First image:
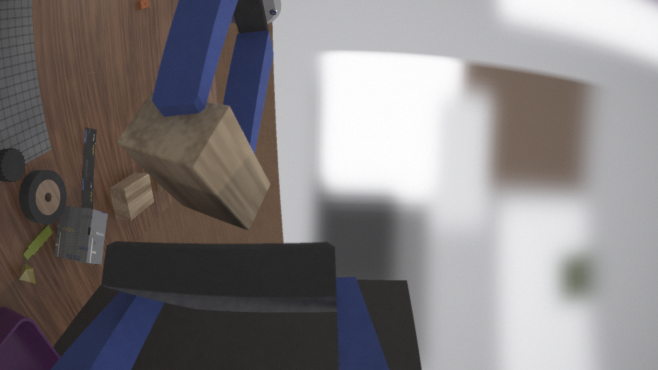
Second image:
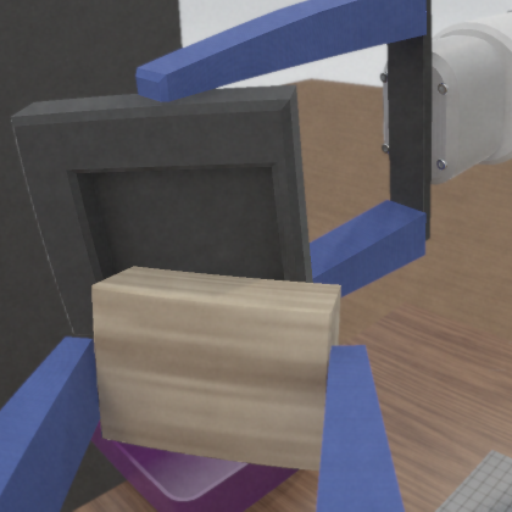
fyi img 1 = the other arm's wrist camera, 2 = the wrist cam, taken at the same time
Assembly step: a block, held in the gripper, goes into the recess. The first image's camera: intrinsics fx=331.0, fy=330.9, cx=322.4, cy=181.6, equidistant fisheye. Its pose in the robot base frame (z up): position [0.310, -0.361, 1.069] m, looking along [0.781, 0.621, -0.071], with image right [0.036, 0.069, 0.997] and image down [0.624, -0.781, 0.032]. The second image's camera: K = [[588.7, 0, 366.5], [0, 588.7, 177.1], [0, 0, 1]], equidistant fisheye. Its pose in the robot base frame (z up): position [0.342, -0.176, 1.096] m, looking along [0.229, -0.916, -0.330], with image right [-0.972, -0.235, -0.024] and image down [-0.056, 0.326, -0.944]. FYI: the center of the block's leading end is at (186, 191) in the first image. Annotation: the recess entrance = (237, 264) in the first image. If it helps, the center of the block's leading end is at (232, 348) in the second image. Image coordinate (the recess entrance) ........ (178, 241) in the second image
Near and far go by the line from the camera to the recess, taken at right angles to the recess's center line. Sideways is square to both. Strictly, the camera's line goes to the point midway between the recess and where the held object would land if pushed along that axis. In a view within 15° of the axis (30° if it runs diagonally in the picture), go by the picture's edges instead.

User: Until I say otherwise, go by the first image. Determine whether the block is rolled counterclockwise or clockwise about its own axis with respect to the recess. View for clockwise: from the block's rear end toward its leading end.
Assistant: clockwise
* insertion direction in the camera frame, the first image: [0.02, 0.90, -0.43]
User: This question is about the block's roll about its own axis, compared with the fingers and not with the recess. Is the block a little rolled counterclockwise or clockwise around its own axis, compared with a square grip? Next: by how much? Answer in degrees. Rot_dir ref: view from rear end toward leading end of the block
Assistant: clockwise, 5°
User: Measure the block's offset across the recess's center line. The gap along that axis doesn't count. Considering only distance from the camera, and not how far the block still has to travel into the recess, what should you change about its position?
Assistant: Move it farther from the camera
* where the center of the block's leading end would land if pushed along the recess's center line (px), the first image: (178, 253)
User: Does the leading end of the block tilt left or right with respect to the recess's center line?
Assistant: left
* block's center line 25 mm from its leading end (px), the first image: (214, 141)
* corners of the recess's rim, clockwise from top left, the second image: (73, 176), (270, 169), (285, 301), (106, 298)
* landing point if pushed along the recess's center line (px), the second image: (248, 293)
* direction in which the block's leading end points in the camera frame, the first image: [-0.34, 0.85, -0.41]
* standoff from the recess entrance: 26 mm
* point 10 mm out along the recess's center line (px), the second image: (168, 258)
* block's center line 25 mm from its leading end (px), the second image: (204, 383)
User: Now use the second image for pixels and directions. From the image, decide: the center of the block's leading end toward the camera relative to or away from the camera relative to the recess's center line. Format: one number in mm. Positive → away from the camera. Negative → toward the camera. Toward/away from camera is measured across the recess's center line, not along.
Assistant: +7
